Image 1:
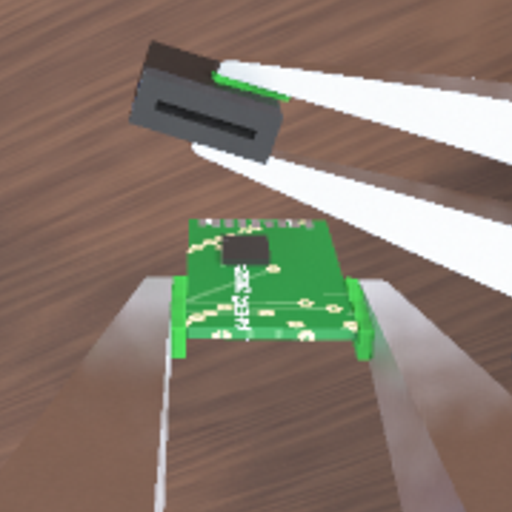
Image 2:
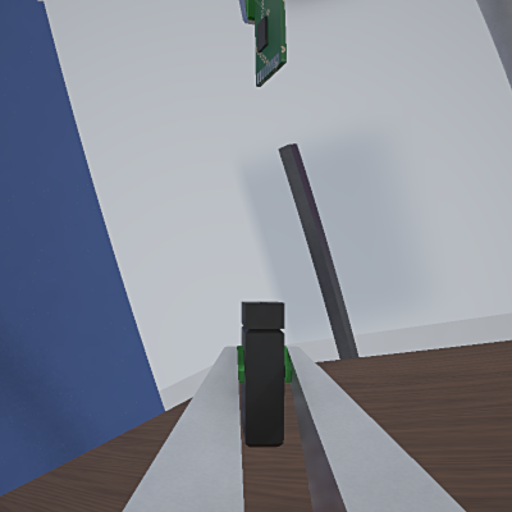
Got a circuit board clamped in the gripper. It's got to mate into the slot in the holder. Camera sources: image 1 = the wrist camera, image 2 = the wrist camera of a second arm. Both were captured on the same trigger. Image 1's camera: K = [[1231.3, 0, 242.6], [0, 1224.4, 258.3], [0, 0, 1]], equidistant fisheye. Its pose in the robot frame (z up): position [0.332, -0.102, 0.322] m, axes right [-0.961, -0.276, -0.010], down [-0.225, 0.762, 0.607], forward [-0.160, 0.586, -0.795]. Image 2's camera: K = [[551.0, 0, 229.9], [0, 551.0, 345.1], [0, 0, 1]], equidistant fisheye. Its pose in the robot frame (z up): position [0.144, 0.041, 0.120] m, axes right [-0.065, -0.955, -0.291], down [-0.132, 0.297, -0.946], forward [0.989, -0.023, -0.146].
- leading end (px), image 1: (257, 223)
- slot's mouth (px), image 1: (205, 120)
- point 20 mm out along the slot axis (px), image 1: (206, 145)
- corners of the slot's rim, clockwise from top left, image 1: (157, 99), (257, 130), (253, 140), (154, 109)
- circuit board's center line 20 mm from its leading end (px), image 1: (263, 270)
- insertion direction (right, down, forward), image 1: [-0.03, -0.35, 0.94]
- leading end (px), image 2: (270, 75)
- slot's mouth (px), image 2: (261, 301)
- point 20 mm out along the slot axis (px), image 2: (261, 234)
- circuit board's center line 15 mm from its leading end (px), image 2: (269, 32)
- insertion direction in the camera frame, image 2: [0.00, 1.00, 0.09]
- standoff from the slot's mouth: 67 mm
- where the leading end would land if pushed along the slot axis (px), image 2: (273, 302)
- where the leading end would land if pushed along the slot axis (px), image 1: (243, 117)
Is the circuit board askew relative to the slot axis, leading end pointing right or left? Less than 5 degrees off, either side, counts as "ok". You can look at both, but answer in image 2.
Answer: ok
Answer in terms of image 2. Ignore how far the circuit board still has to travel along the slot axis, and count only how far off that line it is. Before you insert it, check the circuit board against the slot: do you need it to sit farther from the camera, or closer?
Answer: Farther
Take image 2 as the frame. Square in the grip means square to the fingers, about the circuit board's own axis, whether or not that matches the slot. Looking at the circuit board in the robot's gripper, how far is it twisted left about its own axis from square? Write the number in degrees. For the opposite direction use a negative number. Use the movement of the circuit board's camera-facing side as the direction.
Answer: 0.0
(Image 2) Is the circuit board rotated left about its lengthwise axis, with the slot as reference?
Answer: no
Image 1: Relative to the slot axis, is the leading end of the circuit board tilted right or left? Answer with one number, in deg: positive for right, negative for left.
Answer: +0.1
